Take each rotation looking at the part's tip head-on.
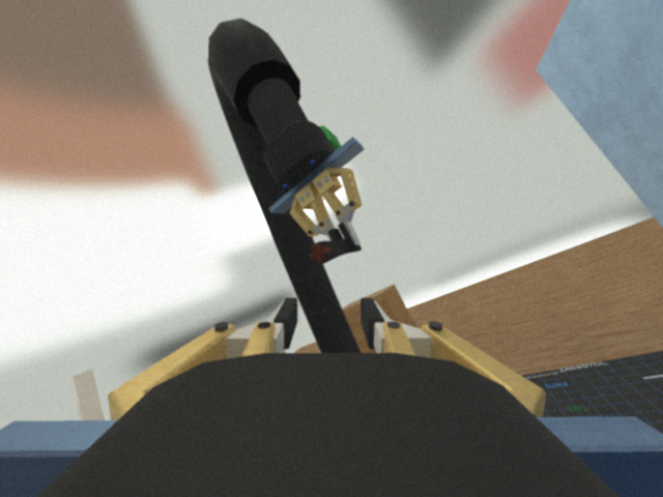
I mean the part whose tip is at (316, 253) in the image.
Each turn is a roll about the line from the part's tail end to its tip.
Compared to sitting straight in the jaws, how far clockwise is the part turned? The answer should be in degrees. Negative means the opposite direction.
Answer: +7

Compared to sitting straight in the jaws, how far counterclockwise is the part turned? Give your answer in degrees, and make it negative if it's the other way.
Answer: -7
